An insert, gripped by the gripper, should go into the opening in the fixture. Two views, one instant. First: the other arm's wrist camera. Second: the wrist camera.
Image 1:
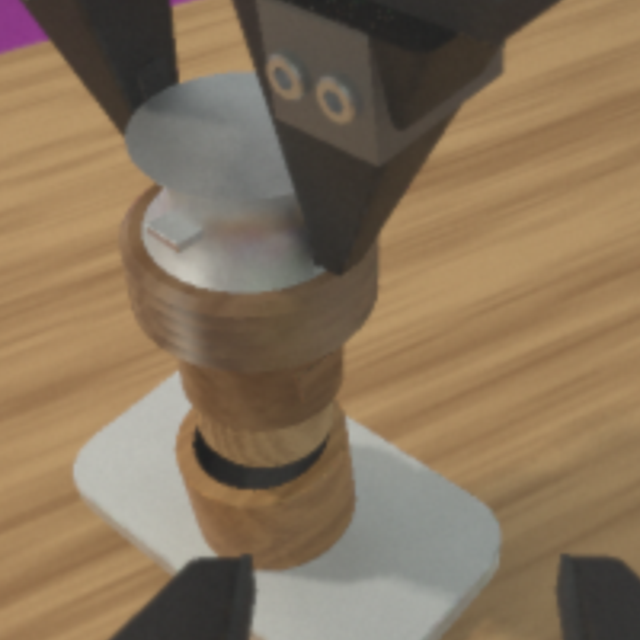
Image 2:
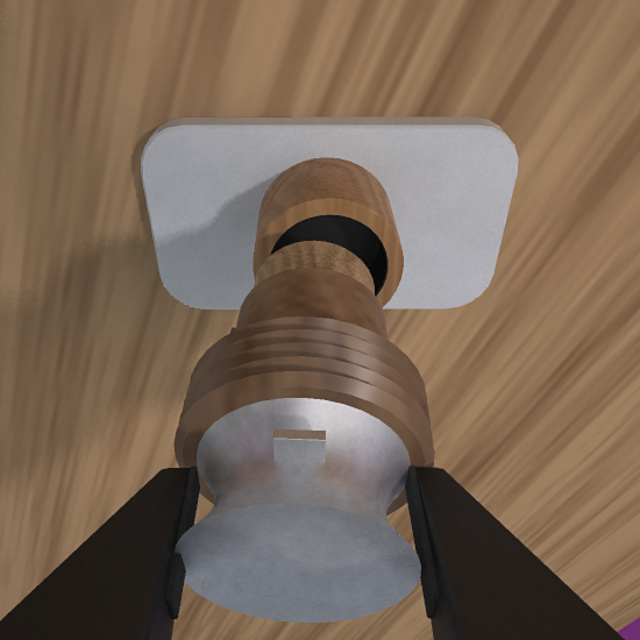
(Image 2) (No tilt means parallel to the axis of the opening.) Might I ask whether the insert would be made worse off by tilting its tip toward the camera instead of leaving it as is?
Yes
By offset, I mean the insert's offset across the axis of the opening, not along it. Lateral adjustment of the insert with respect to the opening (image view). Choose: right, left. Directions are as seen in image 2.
Right
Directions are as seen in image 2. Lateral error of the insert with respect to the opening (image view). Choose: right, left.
Left
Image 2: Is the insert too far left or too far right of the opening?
left
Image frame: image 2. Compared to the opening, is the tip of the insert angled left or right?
Right.
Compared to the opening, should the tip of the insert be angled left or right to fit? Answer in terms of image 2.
Left.
